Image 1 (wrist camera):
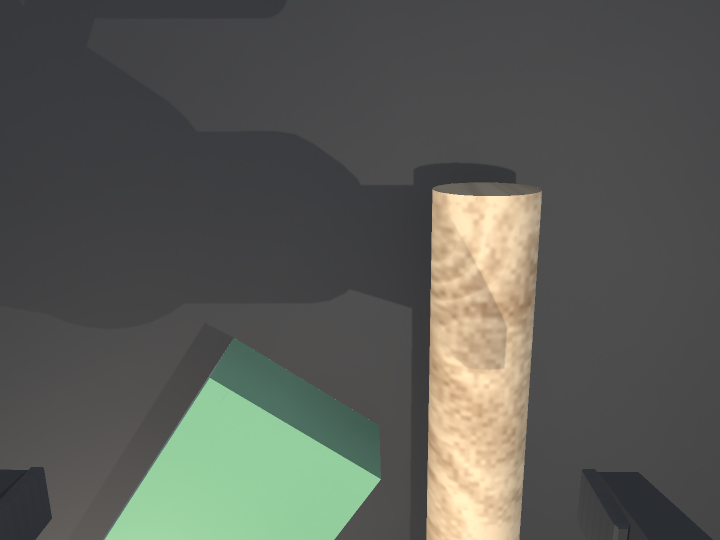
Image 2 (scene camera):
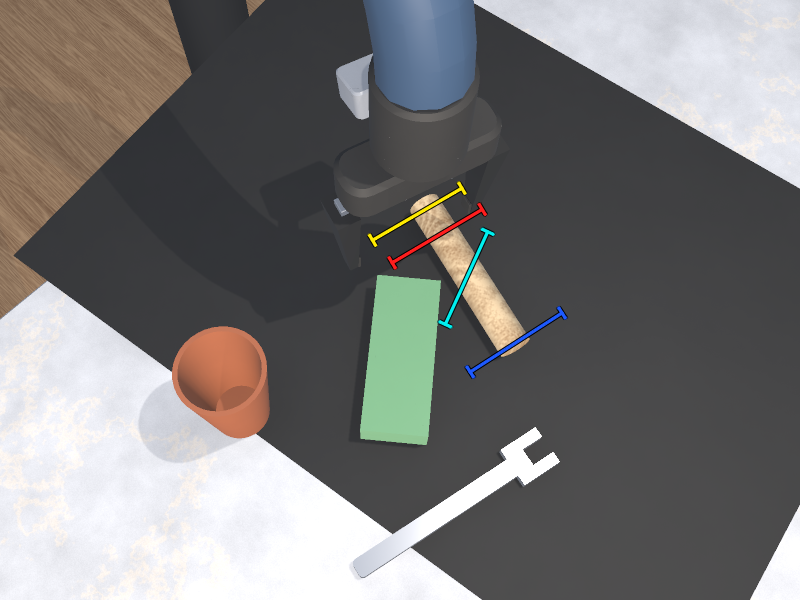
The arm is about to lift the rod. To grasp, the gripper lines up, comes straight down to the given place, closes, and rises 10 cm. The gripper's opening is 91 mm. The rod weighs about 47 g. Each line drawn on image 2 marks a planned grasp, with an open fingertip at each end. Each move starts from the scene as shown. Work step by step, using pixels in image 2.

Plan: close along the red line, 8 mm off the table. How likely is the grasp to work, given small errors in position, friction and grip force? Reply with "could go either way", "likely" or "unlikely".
Open fingertips: (392, 262) and (482, 209)
Way in: clear.
The fingers overlap it by 18 mm from their tips.
Width at the pads: 26 mm
Once gripped, the pads press on it head-on.
Weight: about 47 g
Center of mass: (468, 273), 44 mm horizontally from the middle of where it's gripped
The pads can hold that.
Answer: likely

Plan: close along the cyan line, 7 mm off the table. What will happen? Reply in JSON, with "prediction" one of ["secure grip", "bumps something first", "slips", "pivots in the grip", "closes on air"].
Open fingertips: (445, 324) and (487, 231)
Way in: a finger hits the block at (437, 322).
Answer: {"prediction": "bumps something first"}
